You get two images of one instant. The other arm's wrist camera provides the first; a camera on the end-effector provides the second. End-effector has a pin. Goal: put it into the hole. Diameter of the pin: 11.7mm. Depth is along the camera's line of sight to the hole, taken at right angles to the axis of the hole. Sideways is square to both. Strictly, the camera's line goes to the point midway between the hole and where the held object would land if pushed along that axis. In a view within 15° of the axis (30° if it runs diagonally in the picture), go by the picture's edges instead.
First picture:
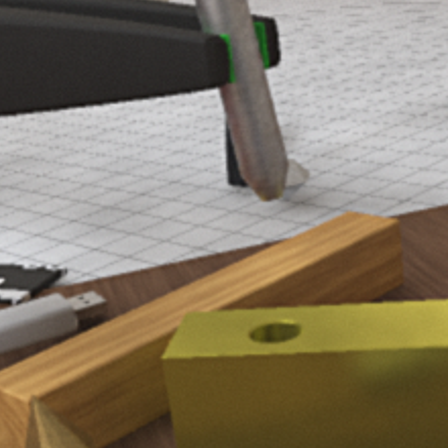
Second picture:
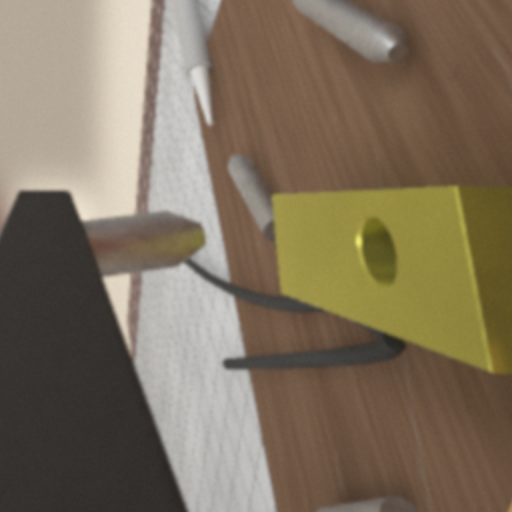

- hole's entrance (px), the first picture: (275, 331)
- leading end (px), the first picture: (272, 198)
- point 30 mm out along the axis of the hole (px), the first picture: (262, 219)
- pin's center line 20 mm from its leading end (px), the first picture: (251, 116)
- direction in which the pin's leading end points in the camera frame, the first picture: [0.26, 0.93, 0.25]
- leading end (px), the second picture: (200, 234)
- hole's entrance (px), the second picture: (376, 251)
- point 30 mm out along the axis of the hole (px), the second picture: (233, 248)
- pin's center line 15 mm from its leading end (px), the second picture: (135, 242)
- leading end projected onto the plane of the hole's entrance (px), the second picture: (364, 238)
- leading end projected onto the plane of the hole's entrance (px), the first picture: (288, 334)
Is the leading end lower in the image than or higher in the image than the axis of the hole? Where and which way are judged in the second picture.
higher
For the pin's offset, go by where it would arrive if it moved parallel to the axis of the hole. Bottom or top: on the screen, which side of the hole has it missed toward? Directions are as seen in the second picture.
top
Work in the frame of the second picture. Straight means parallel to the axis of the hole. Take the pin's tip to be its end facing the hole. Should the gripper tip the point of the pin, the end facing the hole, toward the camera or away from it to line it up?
Toward the camera
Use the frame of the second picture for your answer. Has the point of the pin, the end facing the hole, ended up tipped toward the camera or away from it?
Away from it
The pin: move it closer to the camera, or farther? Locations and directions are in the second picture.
Closer
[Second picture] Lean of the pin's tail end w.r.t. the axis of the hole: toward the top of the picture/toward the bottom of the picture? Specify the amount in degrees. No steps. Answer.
8° down
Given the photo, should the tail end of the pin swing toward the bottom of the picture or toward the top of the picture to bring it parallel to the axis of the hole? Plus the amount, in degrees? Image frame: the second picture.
8° up
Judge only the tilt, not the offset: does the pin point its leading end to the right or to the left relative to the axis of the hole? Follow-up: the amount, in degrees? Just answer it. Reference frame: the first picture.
8° right
